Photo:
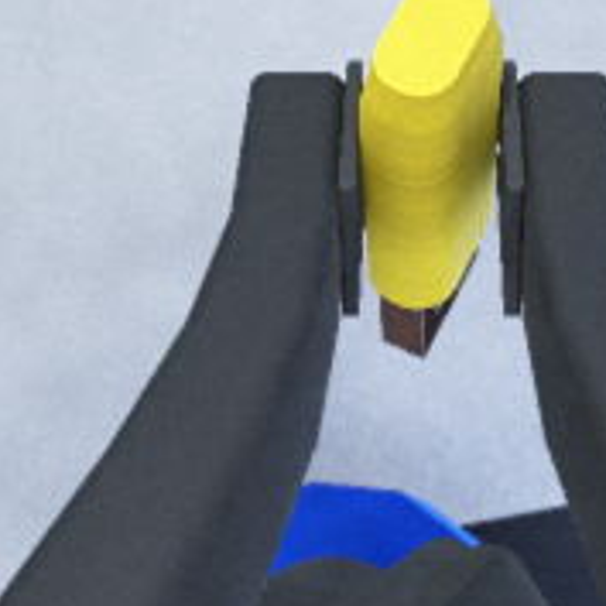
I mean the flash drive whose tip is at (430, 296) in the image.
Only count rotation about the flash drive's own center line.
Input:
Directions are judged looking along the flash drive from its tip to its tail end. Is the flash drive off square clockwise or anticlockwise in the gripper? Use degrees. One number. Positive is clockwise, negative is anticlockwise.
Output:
-26
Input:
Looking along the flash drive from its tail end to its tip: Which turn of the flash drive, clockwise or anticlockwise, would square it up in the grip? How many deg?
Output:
anticlockwise, 26°
